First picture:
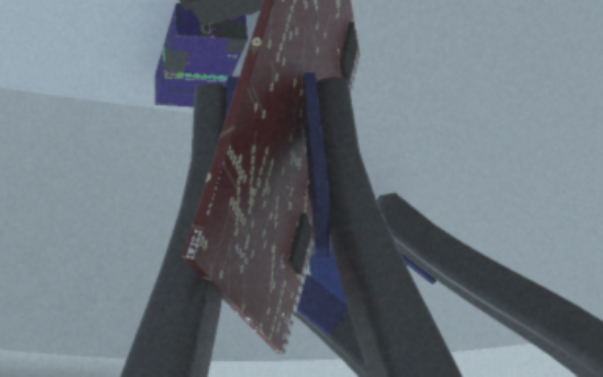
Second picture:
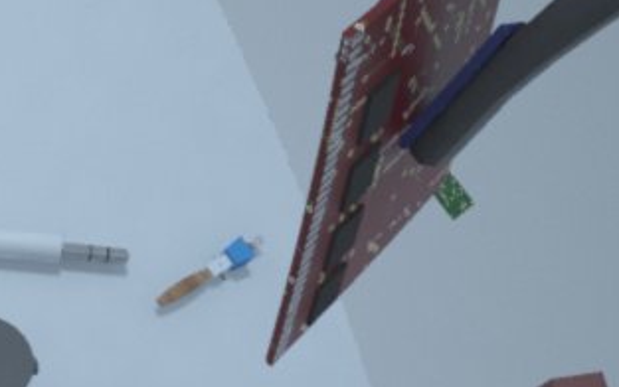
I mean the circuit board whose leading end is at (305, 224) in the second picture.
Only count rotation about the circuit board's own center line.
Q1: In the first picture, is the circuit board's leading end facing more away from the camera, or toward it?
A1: Away
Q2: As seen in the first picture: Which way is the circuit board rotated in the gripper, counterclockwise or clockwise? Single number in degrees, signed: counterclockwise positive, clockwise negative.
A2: -18
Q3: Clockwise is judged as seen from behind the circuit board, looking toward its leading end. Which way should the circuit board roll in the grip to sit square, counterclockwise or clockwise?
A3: Counterclockwise
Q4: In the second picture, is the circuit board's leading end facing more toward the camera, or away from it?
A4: Toward
